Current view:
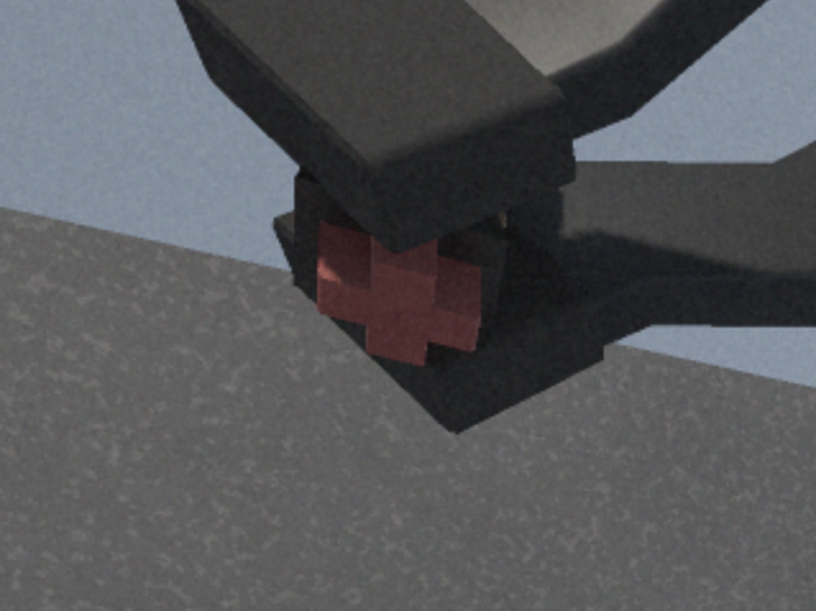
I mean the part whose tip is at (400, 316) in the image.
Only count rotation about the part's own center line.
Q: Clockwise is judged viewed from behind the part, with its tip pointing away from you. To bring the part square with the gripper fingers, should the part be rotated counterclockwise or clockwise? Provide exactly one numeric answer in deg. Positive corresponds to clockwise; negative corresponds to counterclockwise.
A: +16.3
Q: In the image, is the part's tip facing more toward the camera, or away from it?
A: Toward
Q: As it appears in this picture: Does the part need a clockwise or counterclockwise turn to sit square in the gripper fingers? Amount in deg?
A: Counterclockwise, 16.3°
